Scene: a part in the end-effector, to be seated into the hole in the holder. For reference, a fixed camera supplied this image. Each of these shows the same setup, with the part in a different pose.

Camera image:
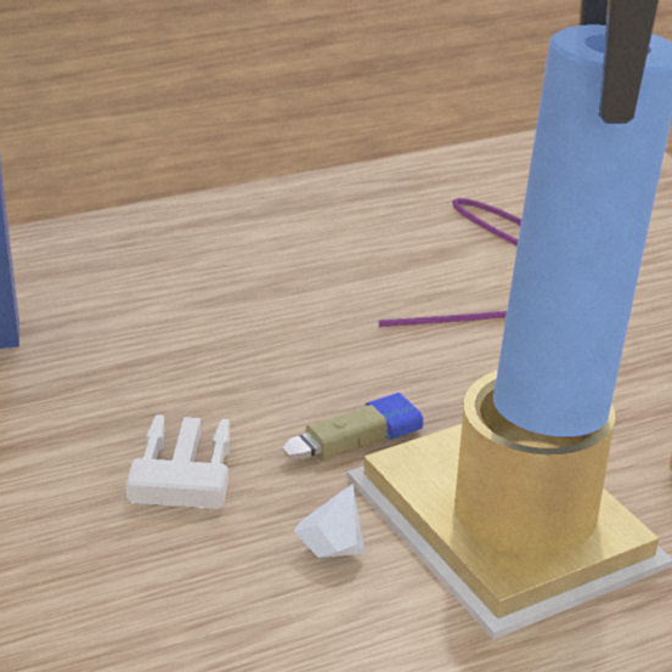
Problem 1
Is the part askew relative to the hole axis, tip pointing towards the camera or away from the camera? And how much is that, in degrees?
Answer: 5° towards

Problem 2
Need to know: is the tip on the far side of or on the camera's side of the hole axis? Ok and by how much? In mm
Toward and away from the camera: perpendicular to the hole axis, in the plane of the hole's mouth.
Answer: 2 mm to the camera's side
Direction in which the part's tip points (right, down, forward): [-0.08, 0.84, 0.54]

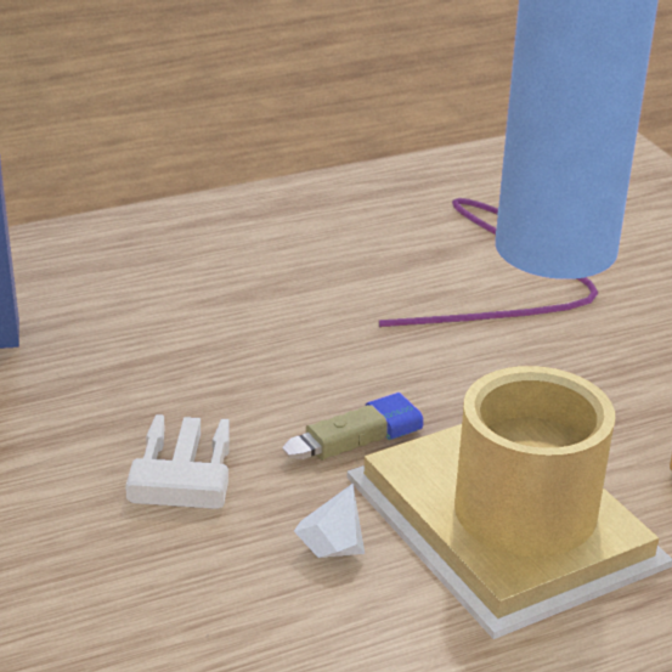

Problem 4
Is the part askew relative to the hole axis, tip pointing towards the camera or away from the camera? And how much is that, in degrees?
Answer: 1° away

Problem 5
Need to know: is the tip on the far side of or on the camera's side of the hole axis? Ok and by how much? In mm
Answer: 7 mm to the far side
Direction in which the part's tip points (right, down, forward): [-0.02, 0.79, 0.61]

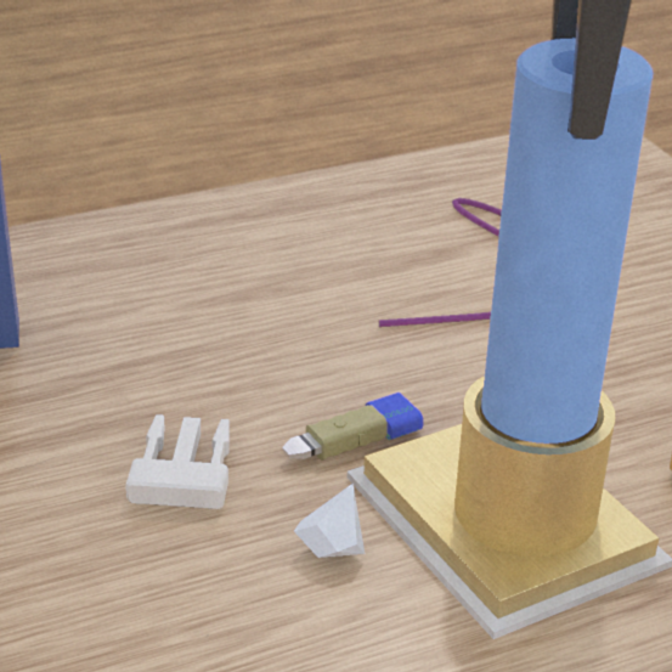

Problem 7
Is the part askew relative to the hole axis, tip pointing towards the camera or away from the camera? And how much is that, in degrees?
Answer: 0°

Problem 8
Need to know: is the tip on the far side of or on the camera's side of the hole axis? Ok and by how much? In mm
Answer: 0 mm
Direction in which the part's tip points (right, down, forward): [-0.02, 0.80, 0.60]

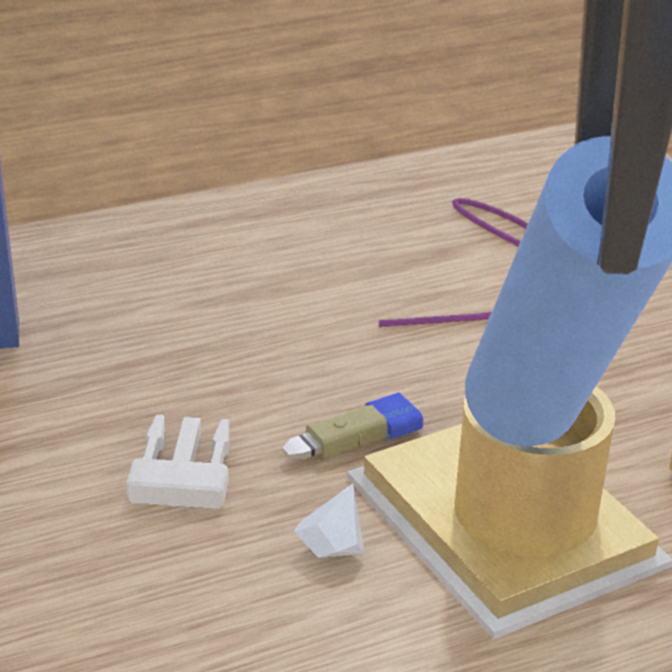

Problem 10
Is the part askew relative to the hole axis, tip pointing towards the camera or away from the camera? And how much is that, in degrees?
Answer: 30° away

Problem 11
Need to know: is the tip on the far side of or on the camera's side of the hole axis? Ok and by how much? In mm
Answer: 6 mm to the camera's side
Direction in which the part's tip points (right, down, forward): [-0.09, 0.37, 0.92]

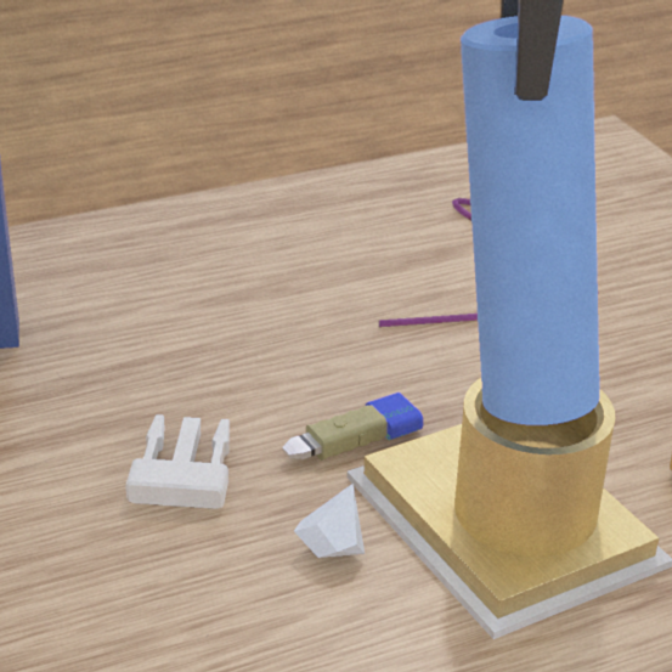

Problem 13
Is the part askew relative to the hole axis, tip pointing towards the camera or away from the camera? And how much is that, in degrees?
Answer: 8° towards

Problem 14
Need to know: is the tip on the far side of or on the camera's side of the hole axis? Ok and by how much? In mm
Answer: 0 mm
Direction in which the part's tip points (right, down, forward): [0.10, 0.88, 0.47]

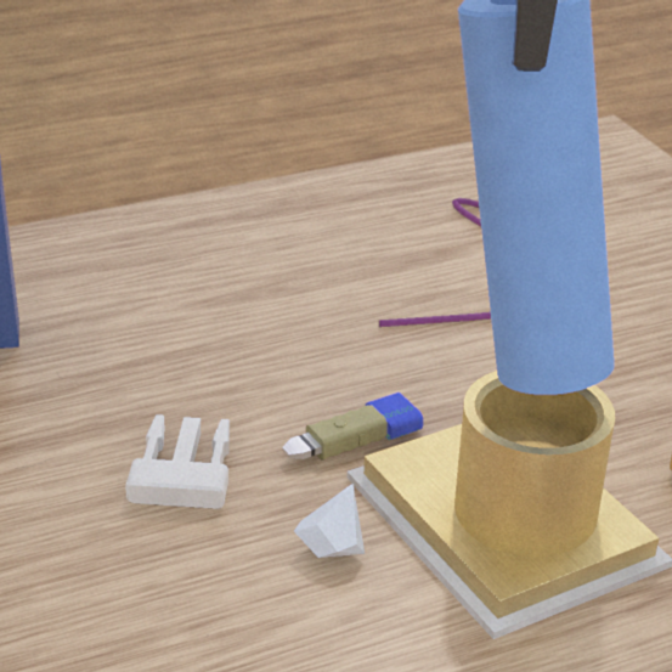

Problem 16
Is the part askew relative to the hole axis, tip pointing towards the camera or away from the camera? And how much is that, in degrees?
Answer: 8° towards

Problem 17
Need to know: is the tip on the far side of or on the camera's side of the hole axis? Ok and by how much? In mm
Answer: 6 mm to the far side
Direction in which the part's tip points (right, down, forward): [0.15, 0.88, 0.45]

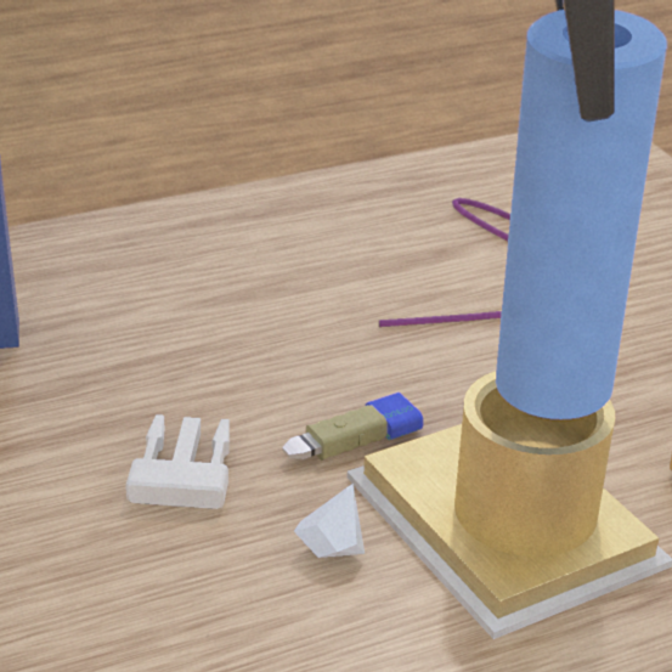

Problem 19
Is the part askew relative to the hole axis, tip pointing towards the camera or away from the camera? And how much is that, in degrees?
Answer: 3° away
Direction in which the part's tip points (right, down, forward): [0.00, 0.77, 0.64]

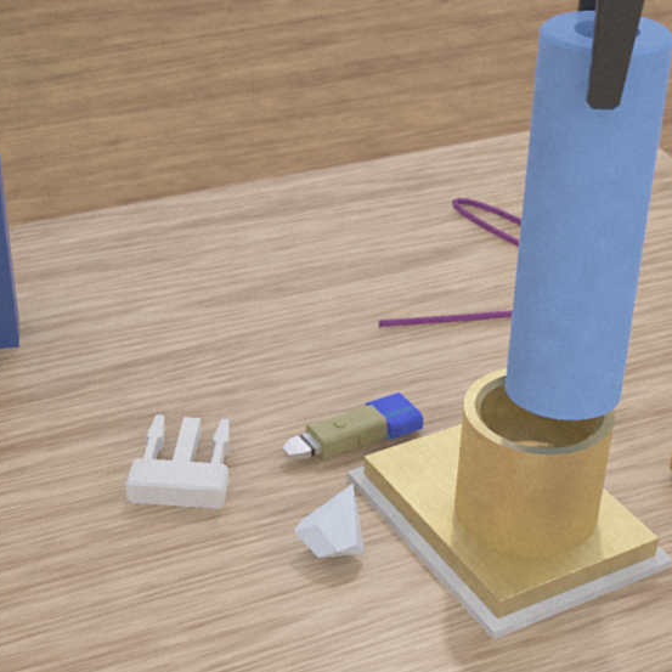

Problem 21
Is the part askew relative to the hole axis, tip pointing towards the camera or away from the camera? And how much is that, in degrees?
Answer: 4° towards

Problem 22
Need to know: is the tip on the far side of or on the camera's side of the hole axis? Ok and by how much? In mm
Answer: 5 mm to the far side
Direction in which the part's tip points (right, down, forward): [-0.02, 0.84, 0.54]
